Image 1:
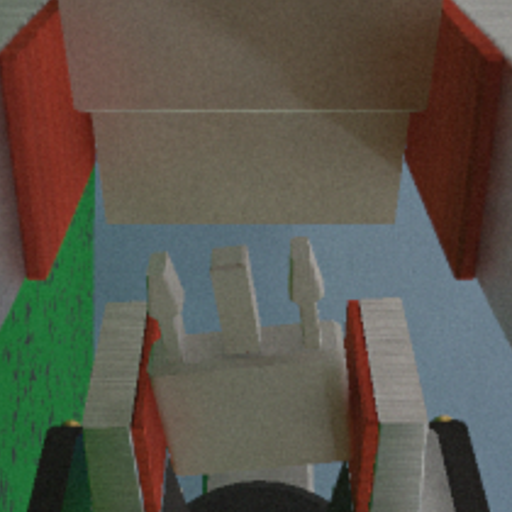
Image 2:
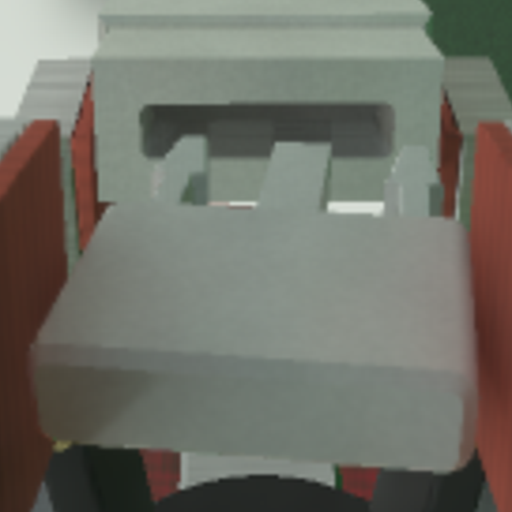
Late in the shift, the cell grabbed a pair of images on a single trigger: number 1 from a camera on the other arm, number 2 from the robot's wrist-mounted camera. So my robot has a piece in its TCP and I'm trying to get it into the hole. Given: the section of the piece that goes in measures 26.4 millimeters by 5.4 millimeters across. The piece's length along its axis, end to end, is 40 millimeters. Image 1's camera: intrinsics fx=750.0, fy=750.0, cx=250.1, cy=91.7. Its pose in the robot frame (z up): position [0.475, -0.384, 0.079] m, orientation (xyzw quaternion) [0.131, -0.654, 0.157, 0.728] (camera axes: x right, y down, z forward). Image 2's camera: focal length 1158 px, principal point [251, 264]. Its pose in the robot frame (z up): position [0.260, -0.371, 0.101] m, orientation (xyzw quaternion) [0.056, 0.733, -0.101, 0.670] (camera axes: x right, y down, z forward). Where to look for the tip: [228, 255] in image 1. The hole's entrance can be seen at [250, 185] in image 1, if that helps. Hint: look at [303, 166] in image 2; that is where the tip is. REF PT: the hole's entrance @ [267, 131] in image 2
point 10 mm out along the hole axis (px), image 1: [250, 239]
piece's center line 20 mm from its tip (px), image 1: [247, 359]
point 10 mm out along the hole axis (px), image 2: [268, 157]
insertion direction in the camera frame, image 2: [0.00, -0.37, 0.93]
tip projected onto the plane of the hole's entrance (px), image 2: [298, 131]
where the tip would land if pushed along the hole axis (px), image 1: [226, 185]

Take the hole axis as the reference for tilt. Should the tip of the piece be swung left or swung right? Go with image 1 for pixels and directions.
It should be swung right.

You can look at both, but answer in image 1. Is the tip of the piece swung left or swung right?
It's swung left.

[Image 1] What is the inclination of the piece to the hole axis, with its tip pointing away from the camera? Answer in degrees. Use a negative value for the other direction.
8

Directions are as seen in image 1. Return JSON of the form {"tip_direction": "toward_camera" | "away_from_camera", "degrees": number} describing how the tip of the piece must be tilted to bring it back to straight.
{"tip_direction": "toward_camera", "degrees": 8}

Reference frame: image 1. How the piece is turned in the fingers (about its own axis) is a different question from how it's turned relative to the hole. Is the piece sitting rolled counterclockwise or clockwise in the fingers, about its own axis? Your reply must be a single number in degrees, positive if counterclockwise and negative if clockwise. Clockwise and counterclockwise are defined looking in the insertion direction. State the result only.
1

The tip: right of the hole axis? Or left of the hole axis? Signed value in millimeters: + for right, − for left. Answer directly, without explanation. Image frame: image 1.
-3

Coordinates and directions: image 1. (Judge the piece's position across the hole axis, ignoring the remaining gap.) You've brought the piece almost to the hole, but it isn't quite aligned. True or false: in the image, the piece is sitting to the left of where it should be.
True
